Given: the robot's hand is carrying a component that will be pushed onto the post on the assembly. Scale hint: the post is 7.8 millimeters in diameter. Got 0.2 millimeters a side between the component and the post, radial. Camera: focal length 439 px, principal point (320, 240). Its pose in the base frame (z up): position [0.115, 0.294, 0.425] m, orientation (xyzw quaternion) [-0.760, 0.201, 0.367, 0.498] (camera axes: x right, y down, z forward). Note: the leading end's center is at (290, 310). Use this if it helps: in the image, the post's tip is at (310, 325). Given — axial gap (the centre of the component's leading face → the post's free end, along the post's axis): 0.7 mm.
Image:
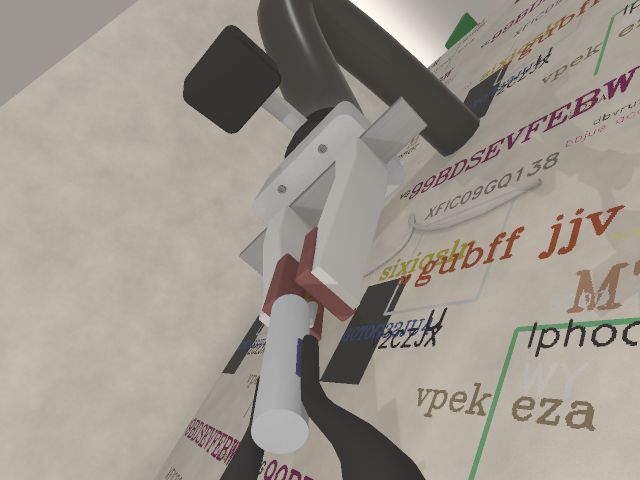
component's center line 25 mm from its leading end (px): (286, 359)
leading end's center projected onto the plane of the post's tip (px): (291, 309)
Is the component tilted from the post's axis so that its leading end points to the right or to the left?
left
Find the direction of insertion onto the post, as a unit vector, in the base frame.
[0.00, 1.00, 0.00]
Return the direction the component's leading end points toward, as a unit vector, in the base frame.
[-0.10, 0.99, 0.01]
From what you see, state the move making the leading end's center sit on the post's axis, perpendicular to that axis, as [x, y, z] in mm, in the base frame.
[-0.5, 0.0, -8.3]
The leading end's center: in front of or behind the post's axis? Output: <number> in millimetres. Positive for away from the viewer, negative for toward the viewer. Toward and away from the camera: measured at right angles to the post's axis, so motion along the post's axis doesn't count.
-5
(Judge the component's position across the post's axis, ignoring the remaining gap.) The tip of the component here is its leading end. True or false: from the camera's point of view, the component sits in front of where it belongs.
True
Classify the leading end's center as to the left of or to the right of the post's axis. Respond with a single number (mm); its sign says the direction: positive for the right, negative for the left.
-7
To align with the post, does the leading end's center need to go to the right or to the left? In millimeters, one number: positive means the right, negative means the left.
7
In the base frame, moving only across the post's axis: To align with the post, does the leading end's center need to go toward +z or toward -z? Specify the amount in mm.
-z, 8 mm
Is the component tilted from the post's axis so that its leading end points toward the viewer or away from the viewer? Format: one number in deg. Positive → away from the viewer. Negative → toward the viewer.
4.5
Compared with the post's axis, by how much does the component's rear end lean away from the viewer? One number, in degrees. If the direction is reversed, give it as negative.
-4.5
